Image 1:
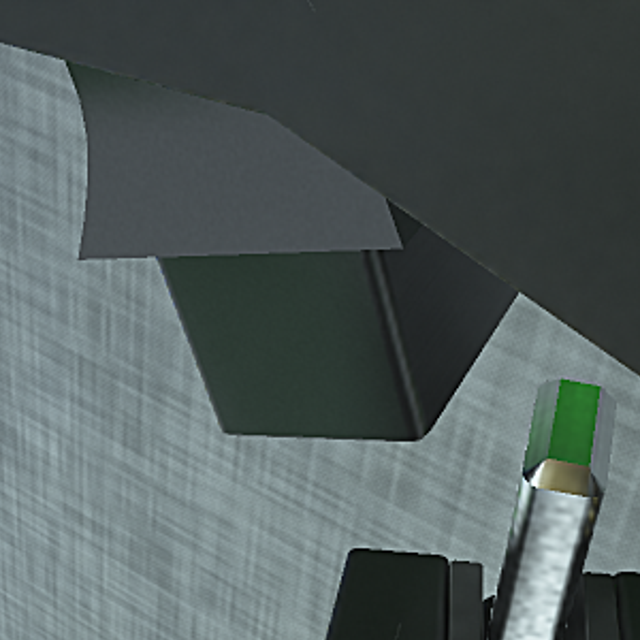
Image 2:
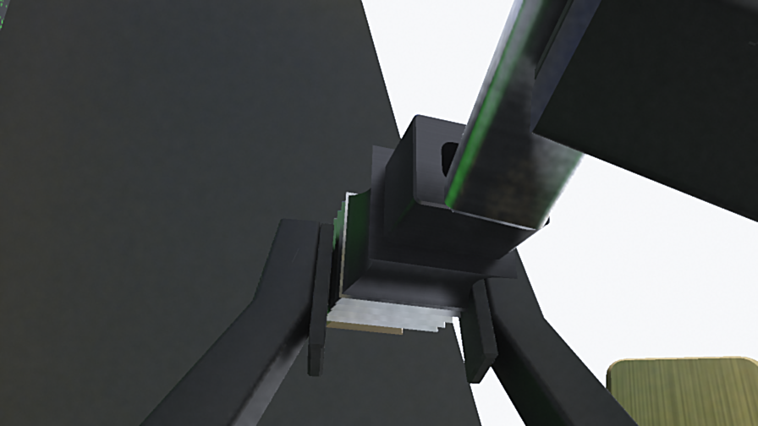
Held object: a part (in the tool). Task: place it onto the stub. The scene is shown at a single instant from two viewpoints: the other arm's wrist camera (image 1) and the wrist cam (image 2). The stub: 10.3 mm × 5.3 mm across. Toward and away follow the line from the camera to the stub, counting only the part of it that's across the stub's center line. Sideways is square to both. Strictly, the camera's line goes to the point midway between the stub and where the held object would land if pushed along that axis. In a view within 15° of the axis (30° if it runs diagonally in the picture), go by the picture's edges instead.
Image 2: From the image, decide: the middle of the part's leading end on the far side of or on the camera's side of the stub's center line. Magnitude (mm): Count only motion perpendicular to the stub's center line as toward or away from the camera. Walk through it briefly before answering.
Image 2: leading end at (482, 167), stub at (488, 212)
Image 1: leading end at (380, 356), stub at (574, 421)
Let g be the gap along the axis, d the offset away from image 2's camera, and s the offset to the right in image 2
s ≈ -2.7 mm
In image 2 it looks -4.8 mm out along the axis: 0.81 g - 0.59 d - 0.02 s = -4.8
In image 1 it looks -12.4 mm across the axis (right is positive): -0.94 d + 0.35 s = -12.4
Solving: g = 2.9 mm, d = 12.2 mm
So: Far side, 12.2 mm
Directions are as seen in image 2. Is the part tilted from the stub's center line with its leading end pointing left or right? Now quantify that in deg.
Right, 13°
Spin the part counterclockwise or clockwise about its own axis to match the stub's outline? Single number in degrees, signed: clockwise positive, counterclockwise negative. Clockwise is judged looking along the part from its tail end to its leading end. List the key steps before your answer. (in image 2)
Across its leading end, its midline runs from (413, 154) to (545, 179)
Matched to the stub, that would run from (415, 143) to (546, 190)
So it's rolled about 10° clockwise
So: -10
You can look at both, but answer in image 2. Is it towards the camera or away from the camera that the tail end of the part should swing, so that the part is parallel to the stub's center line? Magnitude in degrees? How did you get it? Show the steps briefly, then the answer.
Leading end at (482, 167)
50 mm back along its center line: (374, 287)
If it were straight, that would be at (393, 369)
The difference has a component of 54.8 px away from the camera
At about 4.01 px/mm, that's 54.8 / 4.01 = 13.7 mm
Its tail end leans asin(13.7 / 50) = 16° that way, so its leading end points towards the camera
So: Towards, 16°
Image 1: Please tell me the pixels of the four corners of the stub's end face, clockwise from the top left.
(560, 377), (601, 385), (590, 467), (546, 458)
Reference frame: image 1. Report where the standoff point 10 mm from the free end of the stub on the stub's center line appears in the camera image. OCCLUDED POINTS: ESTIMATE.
(606, 291)
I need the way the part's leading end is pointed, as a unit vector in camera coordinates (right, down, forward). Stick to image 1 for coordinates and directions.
[0.20, 0.78, 0.59]
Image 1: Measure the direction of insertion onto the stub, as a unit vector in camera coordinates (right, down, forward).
[-0.10, 0.66, 0.74]
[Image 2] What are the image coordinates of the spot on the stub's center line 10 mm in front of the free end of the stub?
(458, 274)
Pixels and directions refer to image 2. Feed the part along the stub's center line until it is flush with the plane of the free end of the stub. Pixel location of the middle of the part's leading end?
(490, 148)
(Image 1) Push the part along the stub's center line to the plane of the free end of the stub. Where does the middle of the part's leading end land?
(377, 392)
